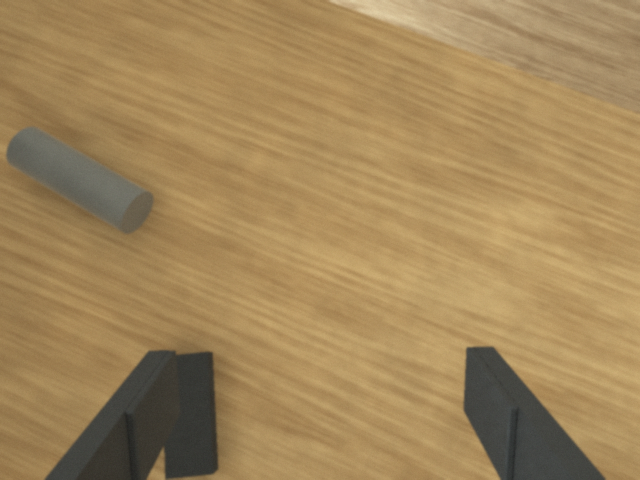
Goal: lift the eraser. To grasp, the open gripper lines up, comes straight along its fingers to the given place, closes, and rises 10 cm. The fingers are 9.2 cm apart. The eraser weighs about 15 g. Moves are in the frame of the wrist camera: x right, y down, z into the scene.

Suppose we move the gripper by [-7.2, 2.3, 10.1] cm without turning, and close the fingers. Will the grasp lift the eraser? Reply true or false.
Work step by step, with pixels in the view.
Open fingertips: [94, 370] and [270, 368]
Their height above the table: 1.3 cm
Way in: clear.
The fingers overlap it by 0.5 cm from their tips.
Width at the pads: 2.4 cm
Once gripped, the pads press on it about 10° from head-on.
Weight: about 15 g
Center of mass: [190, 412]
The pads can hold that.
Answer: true

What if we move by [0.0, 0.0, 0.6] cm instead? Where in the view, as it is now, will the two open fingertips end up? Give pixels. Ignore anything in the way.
[183, 377] and [459, 373]

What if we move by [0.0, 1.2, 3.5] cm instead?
[203, 387] and [438, 384]
